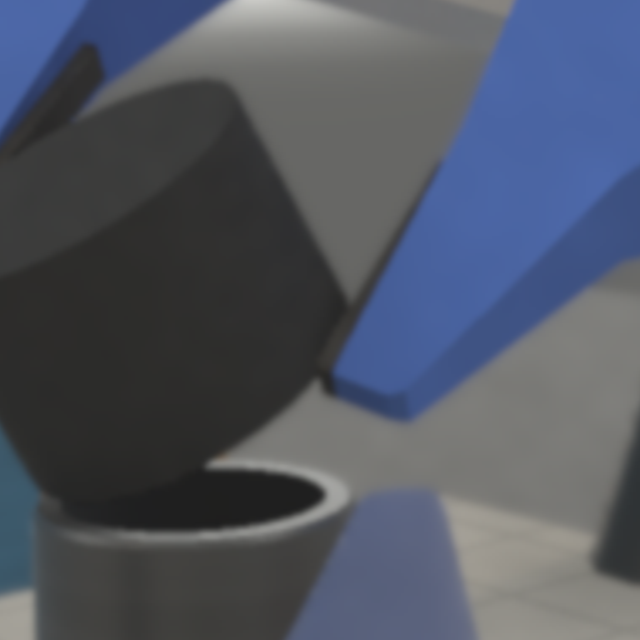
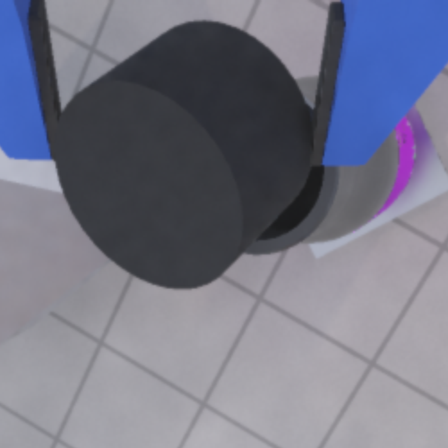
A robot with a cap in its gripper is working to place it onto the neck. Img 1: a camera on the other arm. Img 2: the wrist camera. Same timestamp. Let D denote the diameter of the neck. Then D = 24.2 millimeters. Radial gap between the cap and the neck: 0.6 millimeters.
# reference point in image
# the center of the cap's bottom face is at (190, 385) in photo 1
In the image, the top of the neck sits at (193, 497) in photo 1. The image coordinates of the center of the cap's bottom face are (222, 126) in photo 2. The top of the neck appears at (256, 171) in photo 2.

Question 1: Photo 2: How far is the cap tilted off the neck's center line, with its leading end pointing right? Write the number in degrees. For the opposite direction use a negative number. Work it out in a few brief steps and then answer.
Leading end at (222, 126)
10 mm back along its center line: (184, 159)
If it were straight, that would be at (201, 125)
The difference has a component of 20.2 px left
At about 7.39 px/mm, that's 20.2 / 7.39 = 2.7 mm
Its back end leans asin(2.7 / 10) = 16° that way, so its leading end points right
So: 16
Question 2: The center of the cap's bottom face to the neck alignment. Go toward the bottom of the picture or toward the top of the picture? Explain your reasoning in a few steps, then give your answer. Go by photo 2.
Leading end at (222, 126), neck at (256, 171)
Gap along the axis ≈ 6.9 mm
Pushed straight on, it lands at (235, 126)
Its miss has a component of 44.8 px toward the top of the picture
Scale that way ≈ 7.28 px/mm
Offset = 44.8 / 7.28 = 6.2 mm
So: down
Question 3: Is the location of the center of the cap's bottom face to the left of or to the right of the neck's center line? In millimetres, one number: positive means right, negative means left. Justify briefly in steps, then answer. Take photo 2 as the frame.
Leading end at (222, 126), neck at (256, 171)
Gap along the axis ≈ 6.9 mm
Pushed straight on, it lands at (235, 126)
Its miss has a component of 21.9 px left
Scale that way ≈ 6.71 px/mm
Offset = 21.9 / 6.71 = 3.3 mm
So: -3.3
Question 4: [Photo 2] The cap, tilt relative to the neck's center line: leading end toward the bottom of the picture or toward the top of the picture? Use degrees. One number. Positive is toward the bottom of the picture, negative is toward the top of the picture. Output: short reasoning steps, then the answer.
Leading end at (222, 126)
10 mm back along its center line: (184, 159)
If it were straight, that would be at (201, 125)
The difference has a component of 33.7 px toward the bottom of the picture
At about 8.18 px/mm, that's 33.7 / 8.18 = 4.1 mm
Its back end leans asin(4.1 / 10) = 24° that way, so its leading end points toward the top of the picture
So: -24
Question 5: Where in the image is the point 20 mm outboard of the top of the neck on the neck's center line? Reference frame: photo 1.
(184, 227)
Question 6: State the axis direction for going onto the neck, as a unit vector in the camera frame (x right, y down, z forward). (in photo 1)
[0.03, 1.00, -0.02]
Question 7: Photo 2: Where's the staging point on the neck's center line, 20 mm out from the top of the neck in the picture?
(218, 177)
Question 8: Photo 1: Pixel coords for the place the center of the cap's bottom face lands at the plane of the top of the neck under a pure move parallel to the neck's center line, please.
(193, 475)
